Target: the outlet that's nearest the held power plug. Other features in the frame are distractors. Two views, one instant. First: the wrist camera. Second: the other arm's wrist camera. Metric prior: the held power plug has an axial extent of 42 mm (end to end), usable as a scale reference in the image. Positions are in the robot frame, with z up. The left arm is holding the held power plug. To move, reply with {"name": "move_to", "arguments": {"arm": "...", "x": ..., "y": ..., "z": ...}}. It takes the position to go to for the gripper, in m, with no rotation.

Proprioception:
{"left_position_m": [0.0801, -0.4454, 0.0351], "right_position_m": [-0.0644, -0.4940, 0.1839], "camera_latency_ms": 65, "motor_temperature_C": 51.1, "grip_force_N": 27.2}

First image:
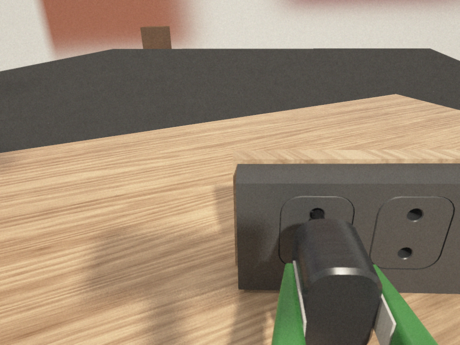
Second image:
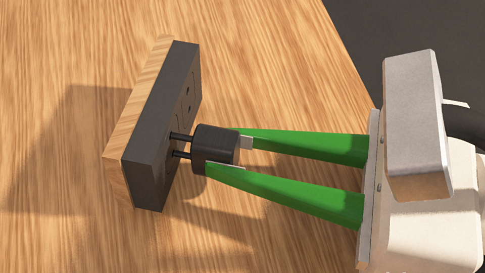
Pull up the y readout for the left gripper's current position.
-0.4454

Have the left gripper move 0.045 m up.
{"name": "move_to", "arguments": {"arm": "left", "x": 0.0801, "y": -0.4454, "z": 0.0801}}
